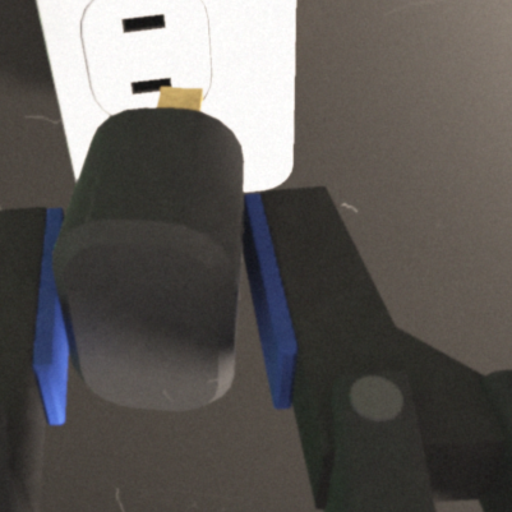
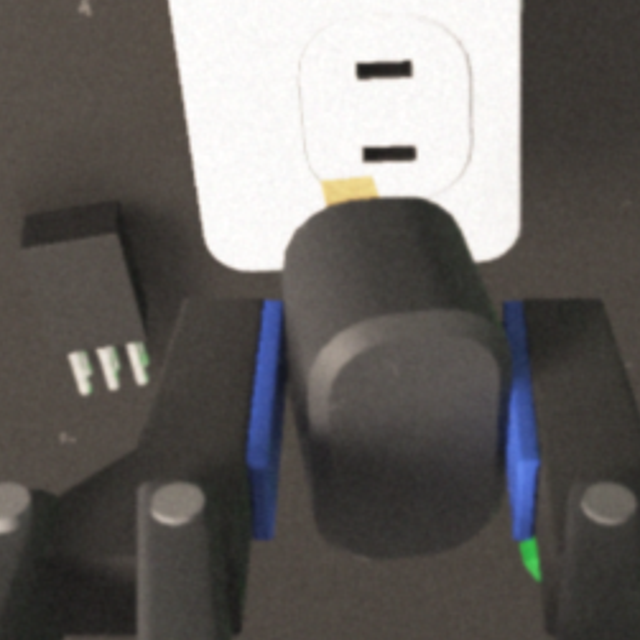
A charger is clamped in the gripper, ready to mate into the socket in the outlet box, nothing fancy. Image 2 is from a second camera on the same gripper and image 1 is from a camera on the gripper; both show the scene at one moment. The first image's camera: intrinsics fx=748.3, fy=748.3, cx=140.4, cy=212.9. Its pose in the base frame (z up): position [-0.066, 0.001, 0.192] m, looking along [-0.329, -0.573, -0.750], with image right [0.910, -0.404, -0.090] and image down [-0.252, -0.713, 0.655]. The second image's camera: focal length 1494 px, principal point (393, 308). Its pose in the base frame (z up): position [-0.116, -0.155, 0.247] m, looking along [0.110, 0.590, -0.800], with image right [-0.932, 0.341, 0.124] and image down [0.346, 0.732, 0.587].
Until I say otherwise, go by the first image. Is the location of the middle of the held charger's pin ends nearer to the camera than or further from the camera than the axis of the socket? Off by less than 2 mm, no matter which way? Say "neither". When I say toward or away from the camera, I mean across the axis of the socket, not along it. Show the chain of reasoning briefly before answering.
The first image: tip at (183, 125), socket at (147, 55)
The second image: tip at (347, 226), socket at (386, 113)
Let g be the gap along the axis, d the offset away from the first image's camera, and s the offset to the right in the first image
s ≈ 4.7 mm
In the first image it looks 11.0 mm out along the axis: 0.48 g + 0.88 d - 0.03 s = 11.0
In the second image it looks 13.5 mm out along the axis: 0.49 g - 0.87 d + 0.05 s = 13.5
Solving: g = 25.2 mm, d = -1.1 mm
Final answer: neither

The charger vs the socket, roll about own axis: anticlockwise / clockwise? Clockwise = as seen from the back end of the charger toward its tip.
clockwise

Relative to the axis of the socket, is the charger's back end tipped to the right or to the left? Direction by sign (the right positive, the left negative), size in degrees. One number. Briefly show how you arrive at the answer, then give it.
Tip at (183, 125)
30 mm back along its center line: (158, 263)
If it were straight, that would be at (202, 261)
The difference has a component of 44.1 px to the left
At about 8.08 px/mm, that's 44.1 / 8.08 = 5.5 mm
Its back end leans asin(5.5 / 30) = 11° that way, so its tip points to the right
Final answer: -11
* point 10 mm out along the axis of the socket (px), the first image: (150, 84)
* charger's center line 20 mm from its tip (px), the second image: (376, 323)
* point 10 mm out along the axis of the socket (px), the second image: (386, 151)
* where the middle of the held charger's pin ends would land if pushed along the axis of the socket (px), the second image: (352, 121)
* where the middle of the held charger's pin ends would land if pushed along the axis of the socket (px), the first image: (172, 47)

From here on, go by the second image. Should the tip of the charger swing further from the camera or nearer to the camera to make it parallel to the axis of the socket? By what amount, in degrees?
1° nearer
